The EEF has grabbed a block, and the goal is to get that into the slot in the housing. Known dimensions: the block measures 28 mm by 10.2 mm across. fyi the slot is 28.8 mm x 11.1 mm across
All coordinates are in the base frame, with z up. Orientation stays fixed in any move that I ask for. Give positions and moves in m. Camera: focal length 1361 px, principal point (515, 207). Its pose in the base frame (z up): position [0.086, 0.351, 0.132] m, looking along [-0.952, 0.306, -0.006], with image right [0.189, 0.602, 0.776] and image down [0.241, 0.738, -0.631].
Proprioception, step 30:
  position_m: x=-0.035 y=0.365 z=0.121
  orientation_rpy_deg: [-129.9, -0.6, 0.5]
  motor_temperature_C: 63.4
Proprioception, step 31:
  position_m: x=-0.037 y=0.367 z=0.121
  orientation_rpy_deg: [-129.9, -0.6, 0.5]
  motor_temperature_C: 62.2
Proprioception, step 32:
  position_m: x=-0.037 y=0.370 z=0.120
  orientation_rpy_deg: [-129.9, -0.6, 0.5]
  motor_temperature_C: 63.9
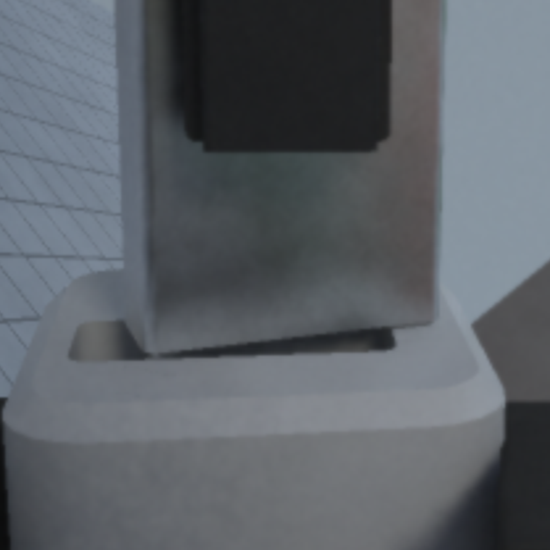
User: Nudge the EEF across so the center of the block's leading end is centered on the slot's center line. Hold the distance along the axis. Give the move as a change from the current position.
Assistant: x=0.002 y=-0.003 z=-0.003

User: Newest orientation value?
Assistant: [-129.9, -0.6, 0.5]

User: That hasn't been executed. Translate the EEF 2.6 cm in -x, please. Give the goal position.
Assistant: x=-0.063 y=0.370 z=0.120
